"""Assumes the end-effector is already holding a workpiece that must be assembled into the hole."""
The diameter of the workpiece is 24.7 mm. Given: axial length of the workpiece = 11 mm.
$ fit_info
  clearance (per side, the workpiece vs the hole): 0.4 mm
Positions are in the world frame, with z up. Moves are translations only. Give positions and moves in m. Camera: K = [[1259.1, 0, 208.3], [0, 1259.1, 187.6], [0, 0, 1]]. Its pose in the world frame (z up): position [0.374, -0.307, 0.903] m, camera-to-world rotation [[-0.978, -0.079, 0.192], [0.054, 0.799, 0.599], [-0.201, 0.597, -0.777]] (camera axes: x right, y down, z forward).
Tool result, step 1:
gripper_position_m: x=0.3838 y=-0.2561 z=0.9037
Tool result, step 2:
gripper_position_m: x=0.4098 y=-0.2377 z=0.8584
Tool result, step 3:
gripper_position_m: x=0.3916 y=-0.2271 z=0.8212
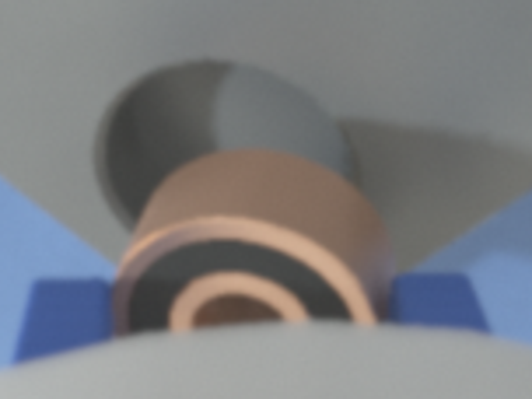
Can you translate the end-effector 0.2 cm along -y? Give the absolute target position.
x=0.3916 y=-0.2291 z=0.8212

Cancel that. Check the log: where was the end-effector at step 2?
x=0.4098 y=-0.2377 z=0.8584

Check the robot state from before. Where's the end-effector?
x=0.3916 y=-0.2271 z=0.8212
